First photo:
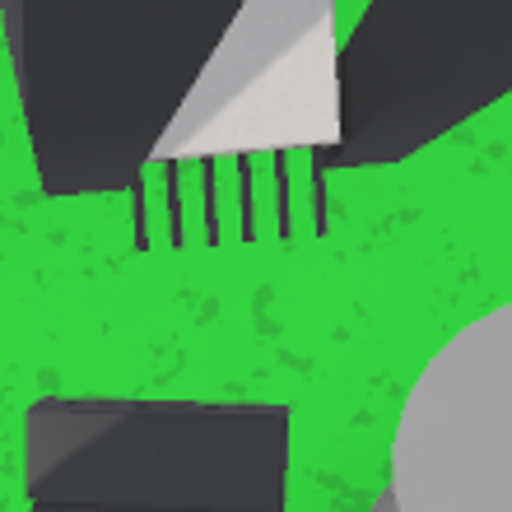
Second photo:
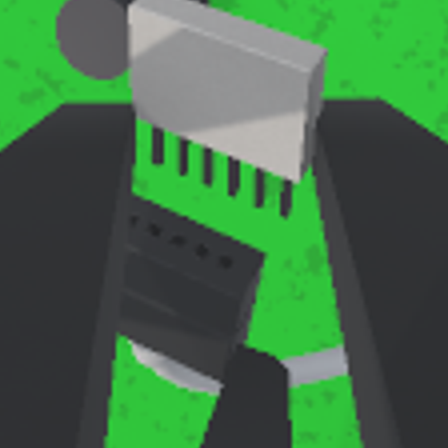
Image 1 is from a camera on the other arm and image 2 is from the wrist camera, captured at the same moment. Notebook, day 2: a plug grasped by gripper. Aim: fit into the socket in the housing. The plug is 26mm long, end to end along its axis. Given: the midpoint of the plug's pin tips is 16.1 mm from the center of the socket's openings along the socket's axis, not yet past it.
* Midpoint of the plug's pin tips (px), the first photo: (231, 244)
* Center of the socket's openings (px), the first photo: (159, 405)
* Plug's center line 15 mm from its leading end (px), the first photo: (220, 83)
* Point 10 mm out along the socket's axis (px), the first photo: (161, 305)
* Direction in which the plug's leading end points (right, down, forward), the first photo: [0.08, 0.98, 0.19]
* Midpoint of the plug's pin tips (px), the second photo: (220, 188)
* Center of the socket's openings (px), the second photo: (166, 234)
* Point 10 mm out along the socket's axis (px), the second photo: (171, 189)
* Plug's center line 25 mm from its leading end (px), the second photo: (226, 31)
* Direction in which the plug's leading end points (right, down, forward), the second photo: [-0.02, 0.73, 0.68]
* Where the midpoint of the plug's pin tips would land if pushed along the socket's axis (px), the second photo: (208, 263)
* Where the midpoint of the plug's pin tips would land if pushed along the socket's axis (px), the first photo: (226, 409)

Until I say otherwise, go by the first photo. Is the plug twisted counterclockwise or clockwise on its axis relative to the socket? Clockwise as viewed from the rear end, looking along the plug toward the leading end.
Clockwise

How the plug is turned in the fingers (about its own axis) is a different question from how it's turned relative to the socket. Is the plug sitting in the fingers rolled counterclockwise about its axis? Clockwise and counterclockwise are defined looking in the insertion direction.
No

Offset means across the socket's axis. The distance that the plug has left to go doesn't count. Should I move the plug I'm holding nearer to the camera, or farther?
I should move it farther.

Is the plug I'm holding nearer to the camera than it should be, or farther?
It's nearer than it should be.

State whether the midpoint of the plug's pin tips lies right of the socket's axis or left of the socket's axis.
Right

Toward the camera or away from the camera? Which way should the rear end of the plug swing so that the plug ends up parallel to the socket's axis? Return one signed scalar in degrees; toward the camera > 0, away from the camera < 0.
3

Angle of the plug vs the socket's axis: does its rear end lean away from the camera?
Yes

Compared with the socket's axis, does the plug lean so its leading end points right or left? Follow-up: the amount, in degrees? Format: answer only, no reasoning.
Right, 6 degrees

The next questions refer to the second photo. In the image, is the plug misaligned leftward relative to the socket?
No

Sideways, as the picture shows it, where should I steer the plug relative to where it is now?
Further left
